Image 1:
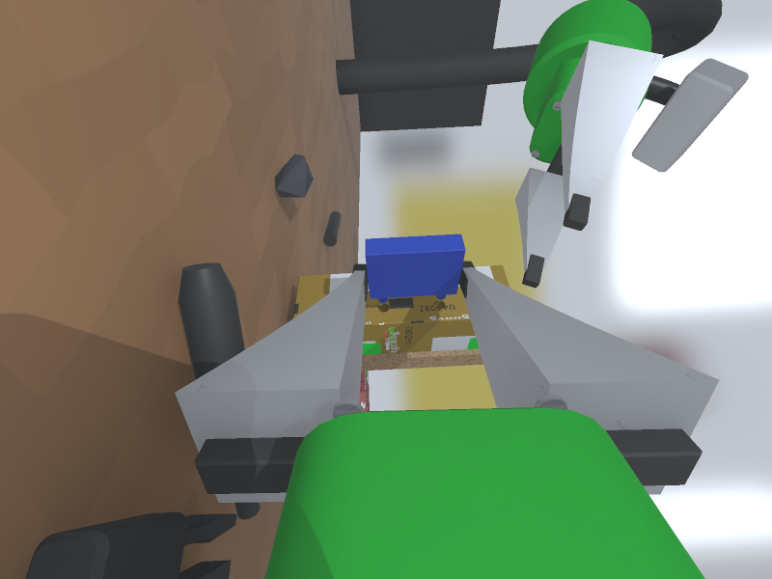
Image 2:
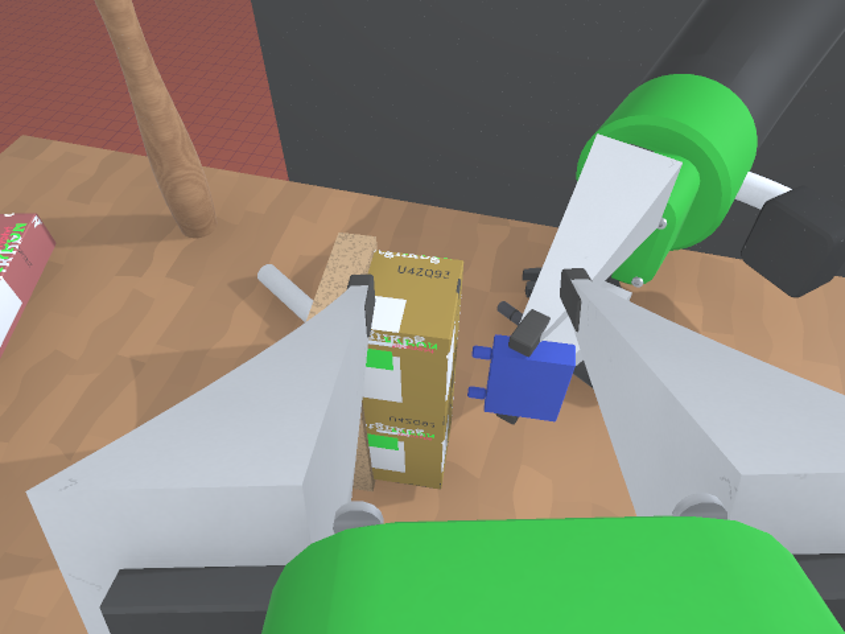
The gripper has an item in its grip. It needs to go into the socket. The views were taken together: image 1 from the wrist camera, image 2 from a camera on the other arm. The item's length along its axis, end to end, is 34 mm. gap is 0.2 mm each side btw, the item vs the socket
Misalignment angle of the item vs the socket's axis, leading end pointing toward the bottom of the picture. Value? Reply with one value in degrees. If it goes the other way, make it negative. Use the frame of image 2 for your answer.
0
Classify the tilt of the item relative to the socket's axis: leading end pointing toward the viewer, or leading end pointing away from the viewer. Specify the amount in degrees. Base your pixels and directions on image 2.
0°
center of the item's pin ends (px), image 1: (411, 298)
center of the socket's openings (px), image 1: (411, 305)
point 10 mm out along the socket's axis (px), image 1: (412, 292)
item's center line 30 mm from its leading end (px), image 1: (414, 250)
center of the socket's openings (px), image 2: (453, 370)
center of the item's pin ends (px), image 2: (470, 372)
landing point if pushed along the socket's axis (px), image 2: (454, 370)
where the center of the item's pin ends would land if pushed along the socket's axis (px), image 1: (411, 305)
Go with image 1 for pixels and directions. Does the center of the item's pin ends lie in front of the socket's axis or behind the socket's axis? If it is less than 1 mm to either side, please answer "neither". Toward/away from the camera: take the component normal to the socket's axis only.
neither
